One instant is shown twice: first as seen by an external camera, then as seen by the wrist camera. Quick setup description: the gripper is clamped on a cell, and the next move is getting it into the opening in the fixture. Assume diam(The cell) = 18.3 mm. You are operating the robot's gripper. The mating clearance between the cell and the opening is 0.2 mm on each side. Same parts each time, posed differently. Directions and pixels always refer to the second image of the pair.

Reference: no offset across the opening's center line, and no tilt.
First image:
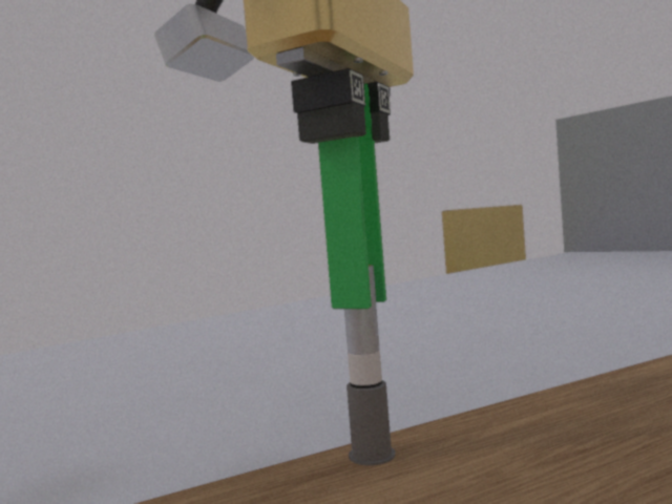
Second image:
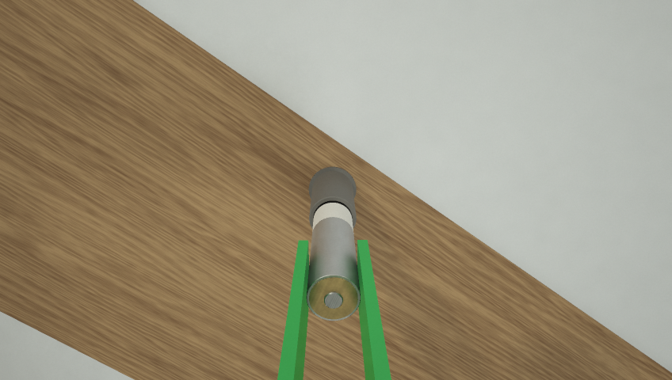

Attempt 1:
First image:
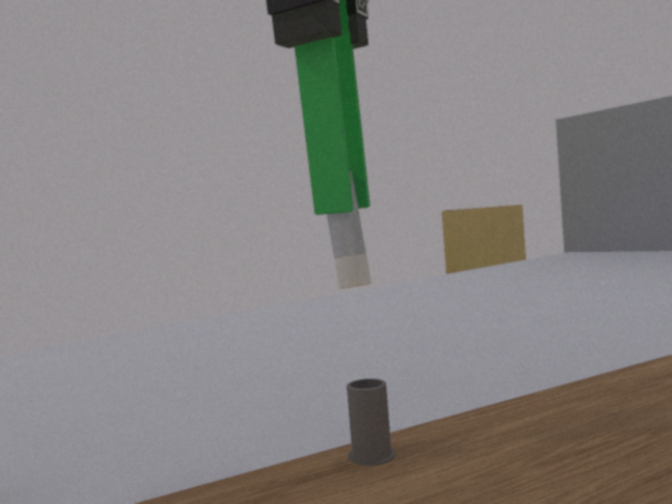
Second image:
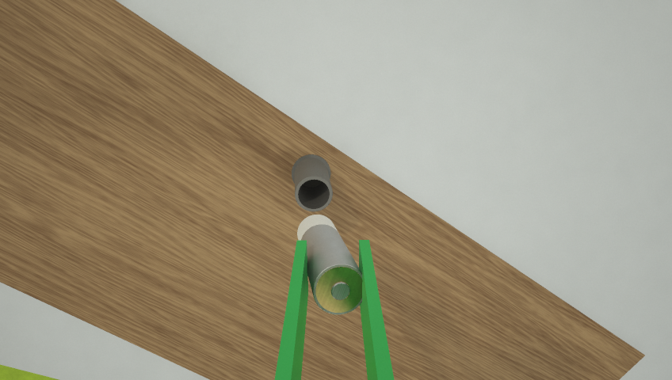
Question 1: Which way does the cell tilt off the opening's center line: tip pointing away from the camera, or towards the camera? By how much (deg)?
8 degrees away
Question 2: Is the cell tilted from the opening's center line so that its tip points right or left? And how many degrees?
5 degrees left
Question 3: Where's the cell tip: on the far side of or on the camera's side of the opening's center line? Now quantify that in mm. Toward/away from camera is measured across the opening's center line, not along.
1.3 mm to the camera's side
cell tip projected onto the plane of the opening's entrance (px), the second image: [311, 192]

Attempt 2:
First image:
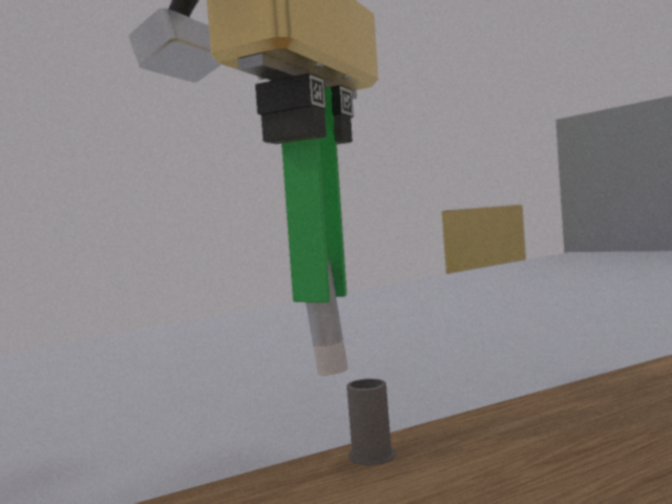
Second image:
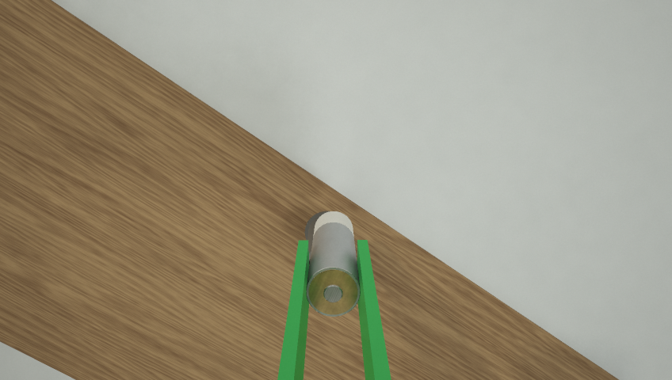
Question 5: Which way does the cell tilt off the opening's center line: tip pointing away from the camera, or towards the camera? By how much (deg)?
5 degrees away
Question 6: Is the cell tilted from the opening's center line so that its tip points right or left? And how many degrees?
1 degree right
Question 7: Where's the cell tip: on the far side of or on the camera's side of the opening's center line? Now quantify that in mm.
22.6 mm to the camera's side
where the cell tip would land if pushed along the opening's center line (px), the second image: [333, 225]

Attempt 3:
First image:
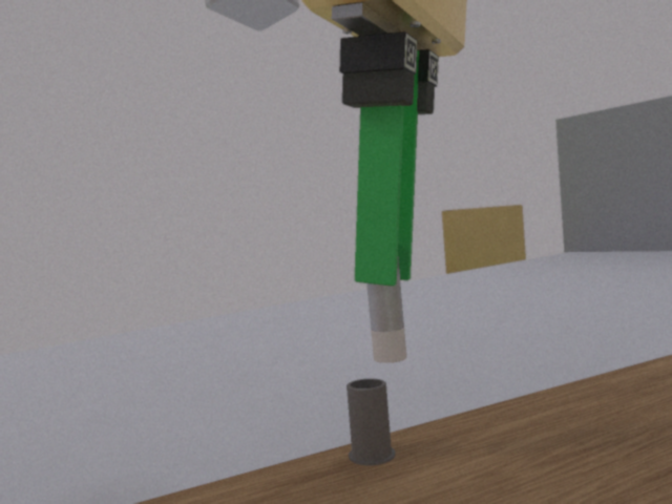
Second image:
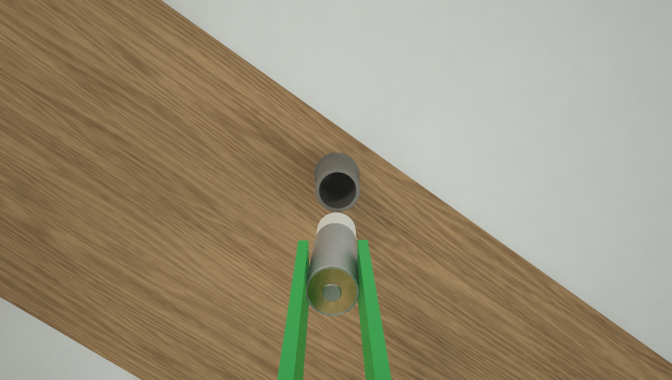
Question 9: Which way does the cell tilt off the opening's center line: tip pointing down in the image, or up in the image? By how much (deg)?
0 degrees
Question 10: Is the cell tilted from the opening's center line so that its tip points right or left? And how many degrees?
2 degrees right
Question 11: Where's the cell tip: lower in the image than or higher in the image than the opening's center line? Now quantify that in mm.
16.1 mm lower
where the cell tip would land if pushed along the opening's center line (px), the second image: [336, 221]

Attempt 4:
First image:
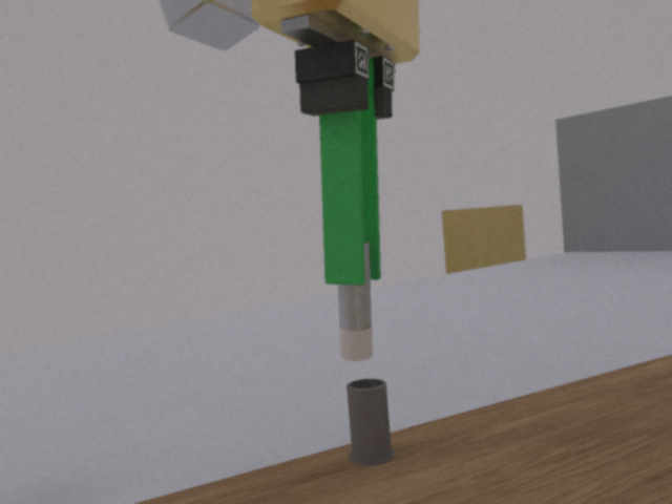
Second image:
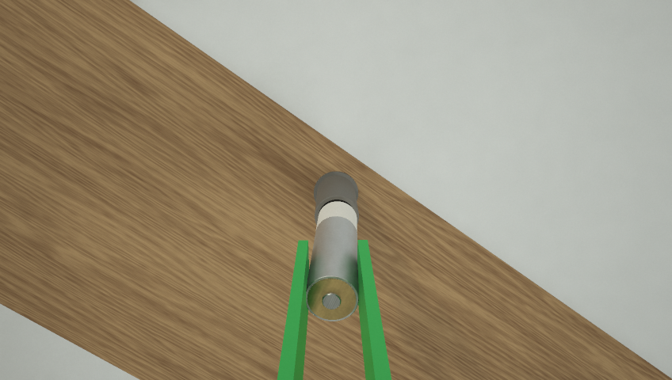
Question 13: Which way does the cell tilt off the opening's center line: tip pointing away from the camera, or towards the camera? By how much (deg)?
4 degrees towards
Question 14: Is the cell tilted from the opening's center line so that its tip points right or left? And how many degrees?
3 degrees right
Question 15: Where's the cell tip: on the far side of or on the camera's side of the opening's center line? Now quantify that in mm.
4.7 mm to the camera's side
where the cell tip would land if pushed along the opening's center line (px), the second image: [337, 208]

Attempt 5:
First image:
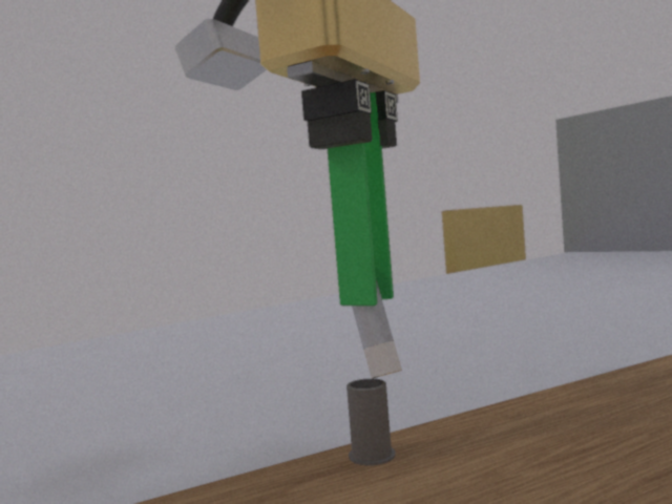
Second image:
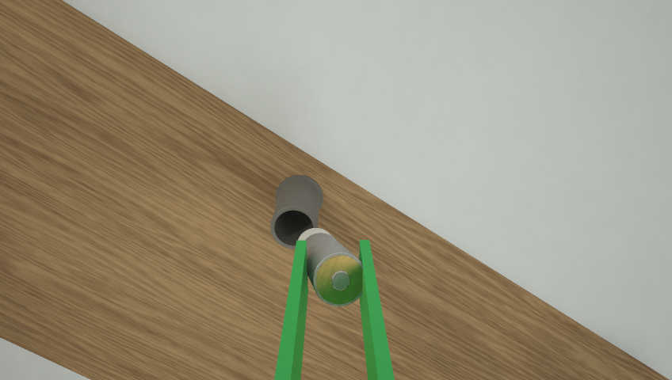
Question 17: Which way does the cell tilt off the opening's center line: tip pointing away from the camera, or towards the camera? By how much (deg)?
19 degrees away
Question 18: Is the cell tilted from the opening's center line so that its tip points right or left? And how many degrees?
7 degrees left
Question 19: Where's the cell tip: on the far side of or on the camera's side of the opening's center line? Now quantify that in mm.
6.9 mm to the far side
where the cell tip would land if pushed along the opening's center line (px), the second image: [315, 243]
